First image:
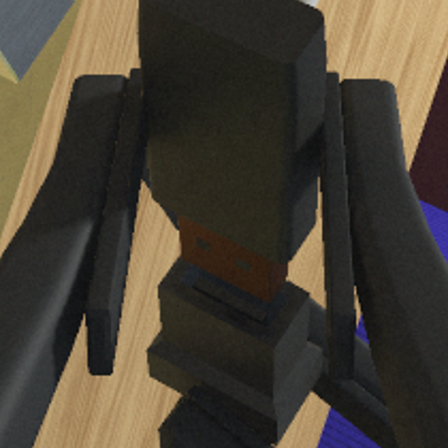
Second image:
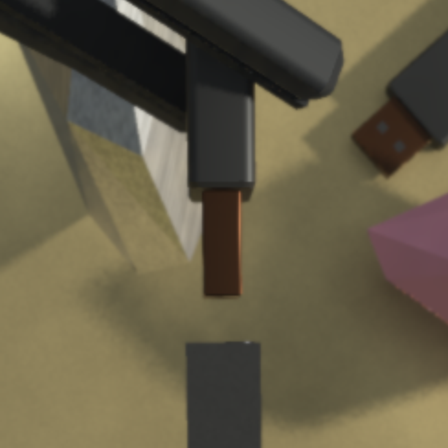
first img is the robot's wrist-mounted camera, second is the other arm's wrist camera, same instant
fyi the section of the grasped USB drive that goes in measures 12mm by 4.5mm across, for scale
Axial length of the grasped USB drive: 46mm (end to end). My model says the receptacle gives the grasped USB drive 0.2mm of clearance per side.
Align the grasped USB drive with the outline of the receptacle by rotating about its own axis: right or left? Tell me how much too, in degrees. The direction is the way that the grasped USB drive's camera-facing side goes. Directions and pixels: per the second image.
0°

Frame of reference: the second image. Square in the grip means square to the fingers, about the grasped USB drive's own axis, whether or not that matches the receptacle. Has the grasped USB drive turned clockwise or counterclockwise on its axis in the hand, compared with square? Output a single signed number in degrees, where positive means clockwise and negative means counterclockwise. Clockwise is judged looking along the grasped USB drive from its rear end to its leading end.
29

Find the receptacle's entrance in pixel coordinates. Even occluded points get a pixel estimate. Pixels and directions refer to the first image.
(233, 289)

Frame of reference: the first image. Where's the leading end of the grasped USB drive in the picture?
(234, 266)

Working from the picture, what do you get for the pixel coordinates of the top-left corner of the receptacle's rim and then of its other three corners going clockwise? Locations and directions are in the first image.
(199, 251), (289, 297), (268, 329), (178, 281)

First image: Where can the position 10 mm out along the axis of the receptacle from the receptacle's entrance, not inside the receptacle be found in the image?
(233, 244)

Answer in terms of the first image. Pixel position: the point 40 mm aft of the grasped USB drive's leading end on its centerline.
(231, 47)

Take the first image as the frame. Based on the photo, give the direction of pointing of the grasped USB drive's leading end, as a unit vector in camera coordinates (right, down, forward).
[0.02, 0.62, 0.78]

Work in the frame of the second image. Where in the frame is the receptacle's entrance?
(222, 342)

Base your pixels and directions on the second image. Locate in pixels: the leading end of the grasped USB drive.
(221, 297)

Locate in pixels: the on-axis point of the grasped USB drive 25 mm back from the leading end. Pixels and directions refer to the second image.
(219, 83)

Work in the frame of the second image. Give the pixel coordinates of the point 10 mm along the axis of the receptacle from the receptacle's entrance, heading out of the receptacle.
(221, 257)

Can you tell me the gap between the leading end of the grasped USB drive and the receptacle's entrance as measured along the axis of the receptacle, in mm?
5.3 mm

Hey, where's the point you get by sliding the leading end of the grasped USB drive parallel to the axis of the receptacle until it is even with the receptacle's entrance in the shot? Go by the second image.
(222, 342)

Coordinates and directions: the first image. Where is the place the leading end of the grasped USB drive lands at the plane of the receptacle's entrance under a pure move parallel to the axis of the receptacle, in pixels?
(234, 289)

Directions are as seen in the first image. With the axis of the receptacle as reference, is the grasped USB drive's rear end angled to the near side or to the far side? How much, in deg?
0°
